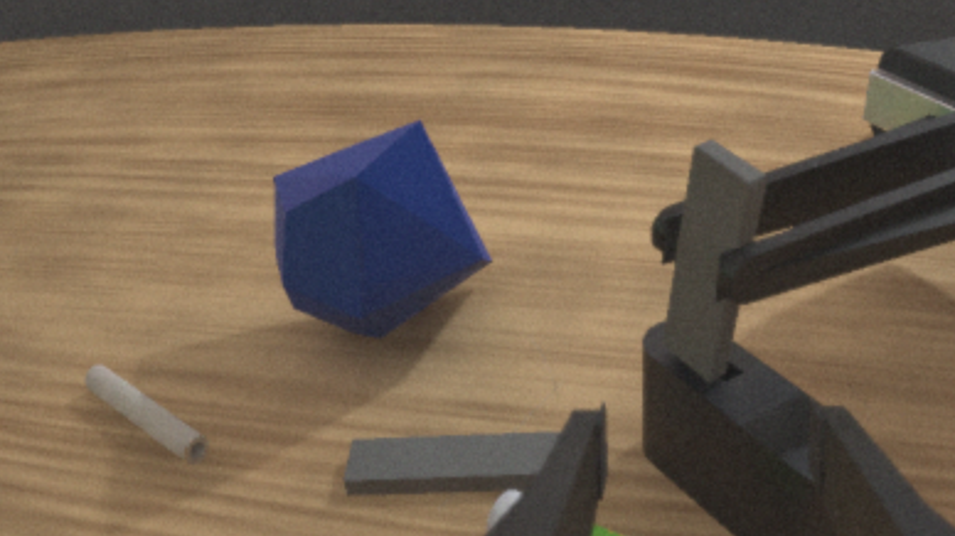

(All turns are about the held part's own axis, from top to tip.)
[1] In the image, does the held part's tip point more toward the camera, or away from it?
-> away
